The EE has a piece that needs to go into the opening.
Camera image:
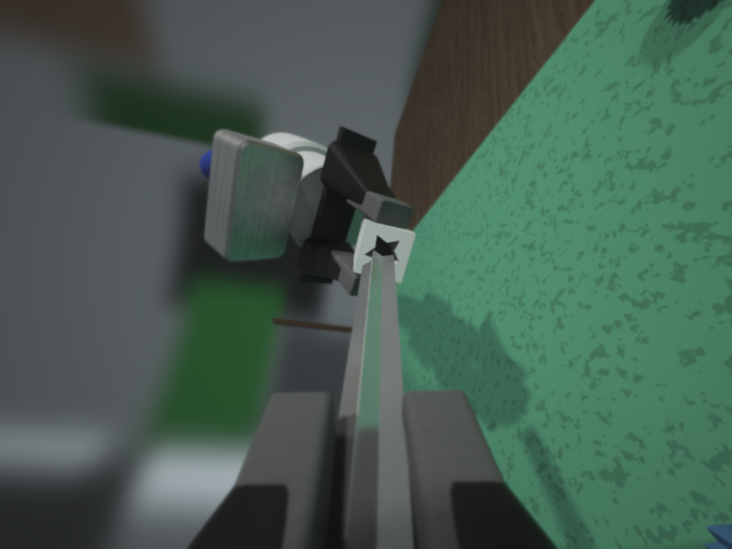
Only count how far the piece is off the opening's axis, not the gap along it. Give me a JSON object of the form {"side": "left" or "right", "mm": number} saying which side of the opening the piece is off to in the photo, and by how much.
{"side": "left", "mm": 2.8}
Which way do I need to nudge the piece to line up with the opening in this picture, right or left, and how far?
Right, 2.8 mm
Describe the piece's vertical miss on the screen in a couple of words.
Too far down
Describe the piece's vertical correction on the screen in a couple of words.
Move it up
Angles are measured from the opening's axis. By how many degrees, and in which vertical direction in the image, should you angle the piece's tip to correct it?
14° down
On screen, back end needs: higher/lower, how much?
Higher, 14°
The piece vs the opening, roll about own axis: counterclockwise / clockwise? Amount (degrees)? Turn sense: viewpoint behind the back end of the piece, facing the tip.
counterclockwise, 1 degree
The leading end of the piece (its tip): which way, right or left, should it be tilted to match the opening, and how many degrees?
Left, 5°
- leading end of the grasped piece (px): (379, 264)
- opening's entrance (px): (384, 253)
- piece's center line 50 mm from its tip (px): (376, 365)
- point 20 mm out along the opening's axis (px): (389, 263)
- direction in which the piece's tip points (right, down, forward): [0.06, -0.48, 0.87]
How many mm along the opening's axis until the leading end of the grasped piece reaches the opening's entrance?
Unclear from nearly end-on: about 5 to 18 mm. A look from the side would settle it.
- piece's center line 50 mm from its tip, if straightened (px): (400, 318)
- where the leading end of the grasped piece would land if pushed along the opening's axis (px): (377, 258)
